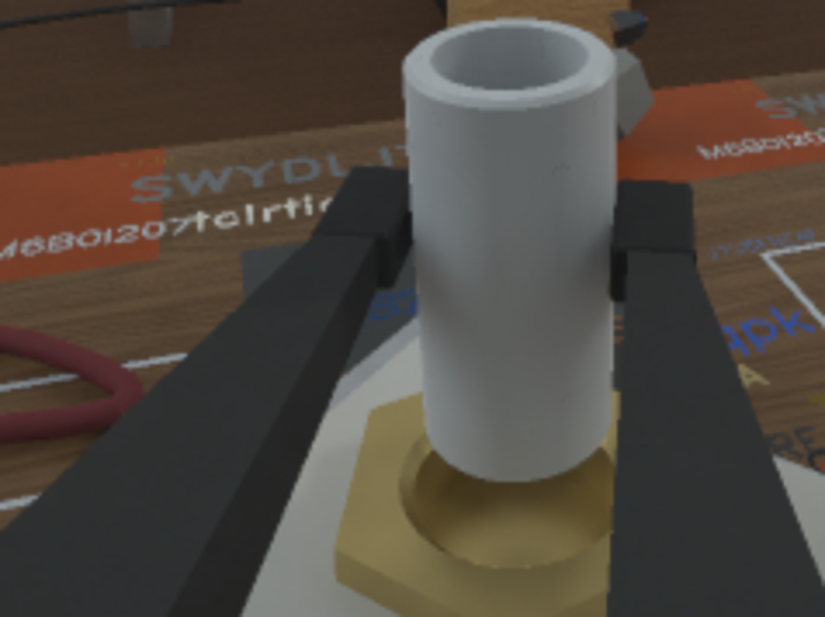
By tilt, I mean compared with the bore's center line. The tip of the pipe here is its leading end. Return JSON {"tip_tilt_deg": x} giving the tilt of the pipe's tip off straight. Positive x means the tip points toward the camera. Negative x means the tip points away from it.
{"tip_tilt_deg": -2.1}
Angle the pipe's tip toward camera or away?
toward
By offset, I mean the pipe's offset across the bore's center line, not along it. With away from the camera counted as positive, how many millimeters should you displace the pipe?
-2.2 mm
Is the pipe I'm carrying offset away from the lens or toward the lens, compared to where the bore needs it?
It's offset away from the lens.
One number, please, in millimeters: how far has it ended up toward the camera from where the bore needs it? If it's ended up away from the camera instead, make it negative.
-2.2 mm
